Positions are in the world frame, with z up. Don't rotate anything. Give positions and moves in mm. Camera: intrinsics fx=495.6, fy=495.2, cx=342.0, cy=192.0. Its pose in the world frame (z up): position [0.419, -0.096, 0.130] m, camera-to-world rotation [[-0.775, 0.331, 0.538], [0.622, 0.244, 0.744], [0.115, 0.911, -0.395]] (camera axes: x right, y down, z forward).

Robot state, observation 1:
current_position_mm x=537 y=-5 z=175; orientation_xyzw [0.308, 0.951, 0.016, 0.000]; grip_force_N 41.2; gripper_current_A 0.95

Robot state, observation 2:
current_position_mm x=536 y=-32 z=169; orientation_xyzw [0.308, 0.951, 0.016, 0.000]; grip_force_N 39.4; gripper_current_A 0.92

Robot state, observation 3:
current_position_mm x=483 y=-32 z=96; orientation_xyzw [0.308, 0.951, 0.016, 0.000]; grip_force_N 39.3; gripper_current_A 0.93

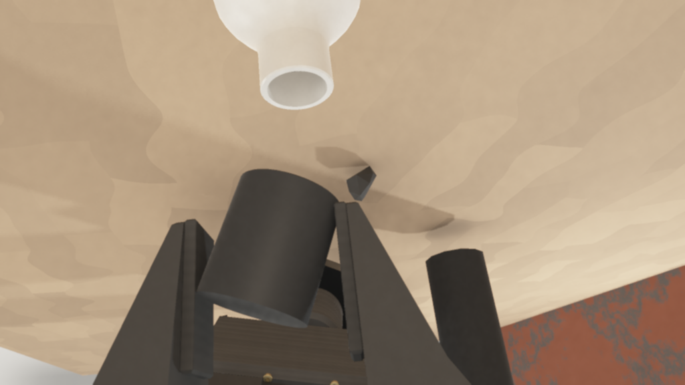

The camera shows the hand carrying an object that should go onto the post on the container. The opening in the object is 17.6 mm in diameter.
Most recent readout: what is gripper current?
0.93 A
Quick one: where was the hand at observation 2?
x=536 y=-32 z=169
